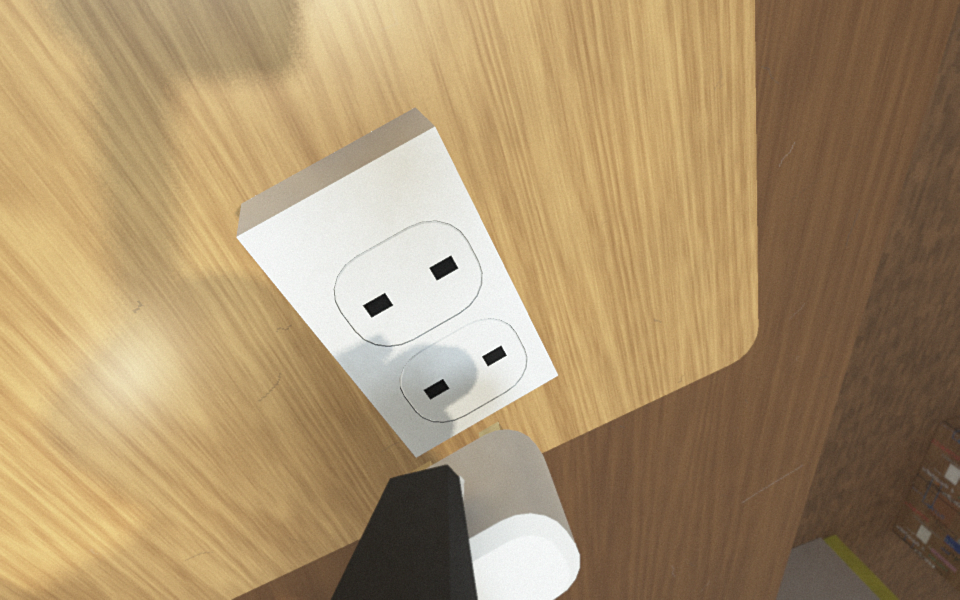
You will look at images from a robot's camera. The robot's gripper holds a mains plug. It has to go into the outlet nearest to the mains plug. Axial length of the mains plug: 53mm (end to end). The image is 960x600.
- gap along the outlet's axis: 32 mm
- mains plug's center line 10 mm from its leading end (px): [460, 471]
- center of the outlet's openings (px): [465, 372]
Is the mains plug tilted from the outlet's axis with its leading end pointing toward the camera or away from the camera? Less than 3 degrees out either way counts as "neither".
away
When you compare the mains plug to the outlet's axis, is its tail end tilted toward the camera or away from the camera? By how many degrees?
toward, 16 degrees
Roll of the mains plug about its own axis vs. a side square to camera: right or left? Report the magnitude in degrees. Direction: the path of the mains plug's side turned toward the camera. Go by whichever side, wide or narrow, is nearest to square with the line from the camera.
left, 26 degrees
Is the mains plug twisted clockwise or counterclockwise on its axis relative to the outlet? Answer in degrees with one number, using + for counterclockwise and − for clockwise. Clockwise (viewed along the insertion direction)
3
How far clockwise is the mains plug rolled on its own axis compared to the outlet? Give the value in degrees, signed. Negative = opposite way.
-3
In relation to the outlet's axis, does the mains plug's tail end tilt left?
yes
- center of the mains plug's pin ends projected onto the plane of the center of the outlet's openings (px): [431, 382]
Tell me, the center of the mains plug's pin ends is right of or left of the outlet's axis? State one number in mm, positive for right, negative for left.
-11
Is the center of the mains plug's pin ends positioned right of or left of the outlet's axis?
left
